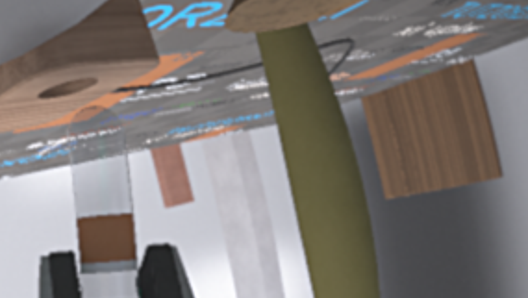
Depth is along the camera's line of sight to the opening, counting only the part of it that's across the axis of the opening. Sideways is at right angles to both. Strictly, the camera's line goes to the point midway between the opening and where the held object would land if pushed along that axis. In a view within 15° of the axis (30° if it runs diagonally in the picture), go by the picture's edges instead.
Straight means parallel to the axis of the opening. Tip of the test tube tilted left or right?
Right
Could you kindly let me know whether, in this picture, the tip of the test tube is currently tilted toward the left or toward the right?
The tip is tilted toward the right.
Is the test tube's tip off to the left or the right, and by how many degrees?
The right, 9°
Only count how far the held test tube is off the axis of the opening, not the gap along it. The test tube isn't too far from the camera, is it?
No, it isn't.
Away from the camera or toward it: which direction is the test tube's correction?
Away from the camera.
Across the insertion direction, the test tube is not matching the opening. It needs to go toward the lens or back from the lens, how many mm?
Back from the lens, 15.1 mm.
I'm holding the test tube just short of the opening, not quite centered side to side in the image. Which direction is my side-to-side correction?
Leftward.
